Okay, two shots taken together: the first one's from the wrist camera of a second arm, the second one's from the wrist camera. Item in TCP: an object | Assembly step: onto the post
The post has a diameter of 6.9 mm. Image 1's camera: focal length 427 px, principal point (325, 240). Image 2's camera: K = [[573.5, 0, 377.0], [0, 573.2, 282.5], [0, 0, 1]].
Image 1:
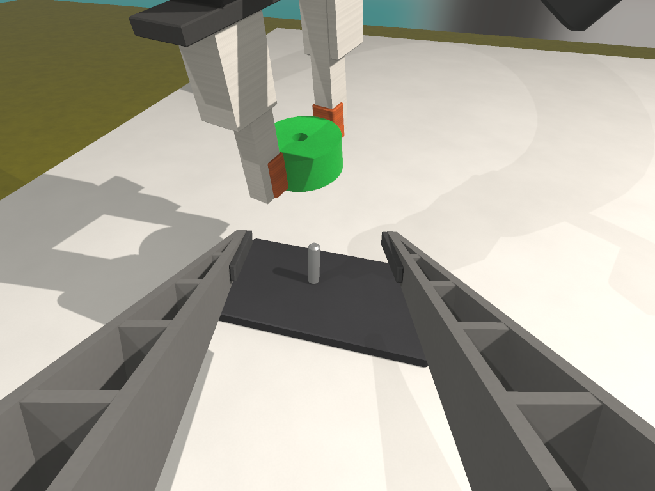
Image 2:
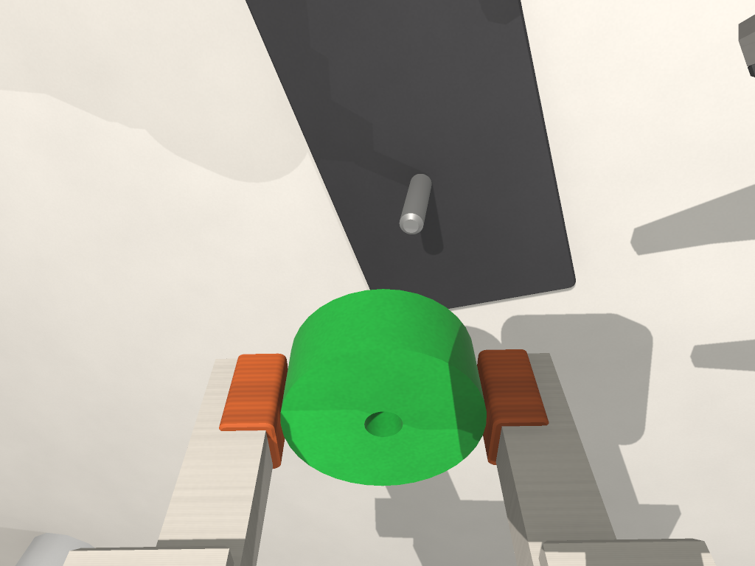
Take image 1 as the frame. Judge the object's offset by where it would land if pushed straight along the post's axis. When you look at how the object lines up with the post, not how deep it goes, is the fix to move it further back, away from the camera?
No
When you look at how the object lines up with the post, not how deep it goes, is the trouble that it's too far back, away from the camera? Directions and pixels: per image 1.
Yes
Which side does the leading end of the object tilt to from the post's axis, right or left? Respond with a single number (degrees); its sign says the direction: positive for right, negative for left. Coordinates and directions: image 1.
+6.0
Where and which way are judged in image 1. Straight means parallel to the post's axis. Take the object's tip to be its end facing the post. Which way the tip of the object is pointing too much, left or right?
It points too much to the right.
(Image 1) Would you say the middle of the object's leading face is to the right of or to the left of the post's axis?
left
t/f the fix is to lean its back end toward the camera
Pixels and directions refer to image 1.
false
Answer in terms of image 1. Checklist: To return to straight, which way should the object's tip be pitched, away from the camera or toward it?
The tip should be pitched 7.9° toward the camera.
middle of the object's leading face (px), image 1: (303, 167)
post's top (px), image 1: (314, 245)
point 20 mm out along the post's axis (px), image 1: (314, 216)
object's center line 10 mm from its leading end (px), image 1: (301, 151)
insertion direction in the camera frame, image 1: [-0.03, 0.80, 0.60]
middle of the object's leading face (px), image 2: (382, 361)
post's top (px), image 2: (410, 226)
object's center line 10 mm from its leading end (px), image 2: (383, 393)
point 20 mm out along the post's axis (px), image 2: (401, 264)
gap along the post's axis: 47.4 mm
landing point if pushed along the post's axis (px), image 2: (408, 250)
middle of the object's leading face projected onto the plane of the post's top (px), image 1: (303, 239)
